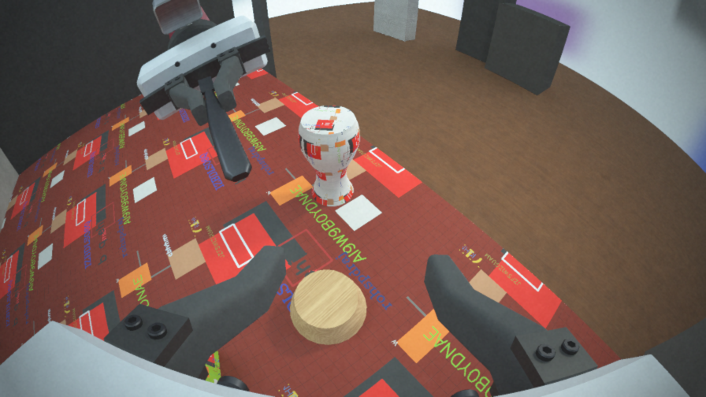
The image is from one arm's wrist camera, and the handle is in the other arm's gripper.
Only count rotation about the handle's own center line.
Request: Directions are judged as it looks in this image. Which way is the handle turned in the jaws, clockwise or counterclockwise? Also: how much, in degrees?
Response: 9.0° clockwise

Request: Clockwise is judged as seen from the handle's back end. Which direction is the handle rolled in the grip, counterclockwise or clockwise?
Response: counterclockwise

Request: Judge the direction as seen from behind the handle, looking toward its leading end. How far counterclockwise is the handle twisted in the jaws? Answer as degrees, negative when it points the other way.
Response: 9.0

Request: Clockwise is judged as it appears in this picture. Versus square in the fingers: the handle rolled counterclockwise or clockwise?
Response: clockwise
